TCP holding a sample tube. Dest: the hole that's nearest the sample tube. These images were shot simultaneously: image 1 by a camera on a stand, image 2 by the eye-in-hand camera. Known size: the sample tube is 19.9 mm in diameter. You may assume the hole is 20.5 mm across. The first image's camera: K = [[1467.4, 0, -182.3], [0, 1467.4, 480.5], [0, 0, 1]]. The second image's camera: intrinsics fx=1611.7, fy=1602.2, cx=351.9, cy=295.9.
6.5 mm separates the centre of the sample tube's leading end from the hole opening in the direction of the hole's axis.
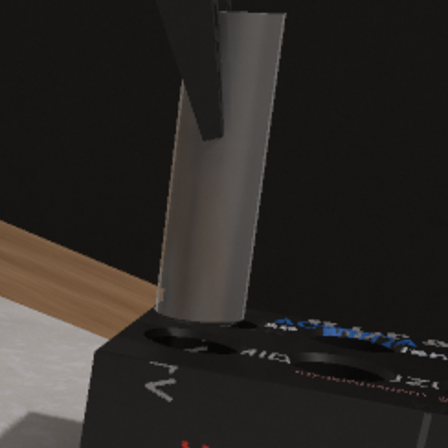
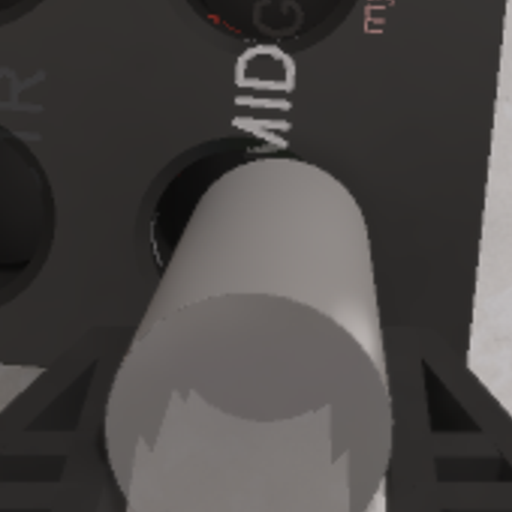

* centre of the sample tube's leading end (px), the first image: (198, 317)
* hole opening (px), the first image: (194, 340)
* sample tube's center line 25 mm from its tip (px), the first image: (212, 208)
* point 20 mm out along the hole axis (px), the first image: (210, 256)
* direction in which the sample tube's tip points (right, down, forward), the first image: [-0.04, 0.95, 0.32]
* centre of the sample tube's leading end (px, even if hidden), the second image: (277, 246)
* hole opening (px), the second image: (238, 240)
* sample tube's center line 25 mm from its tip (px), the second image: (270, 297)
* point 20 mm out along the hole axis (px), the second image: (227, 268)
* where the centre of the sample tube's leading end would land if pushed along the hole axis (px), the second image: (279, 238)
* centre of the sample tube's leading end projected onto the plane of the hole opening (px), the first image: (193, 344)

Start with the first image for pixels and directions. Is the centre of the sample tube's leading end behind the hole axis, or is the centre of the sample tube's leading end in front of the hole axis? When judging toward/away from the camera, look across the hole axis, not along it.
in front

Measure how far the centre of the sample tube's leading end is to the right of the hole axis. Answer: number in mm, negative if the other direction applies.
0

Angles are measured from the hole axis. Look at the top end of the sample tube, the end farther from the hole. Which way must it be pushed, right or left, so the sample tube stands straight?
Right

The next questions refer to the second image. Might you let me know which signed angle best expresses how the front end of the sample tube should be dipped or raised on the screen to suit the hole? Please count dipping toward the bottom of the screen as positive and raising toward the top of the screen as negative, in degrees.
+2.8°

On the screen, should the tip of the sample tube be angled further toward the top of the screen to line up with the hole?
No
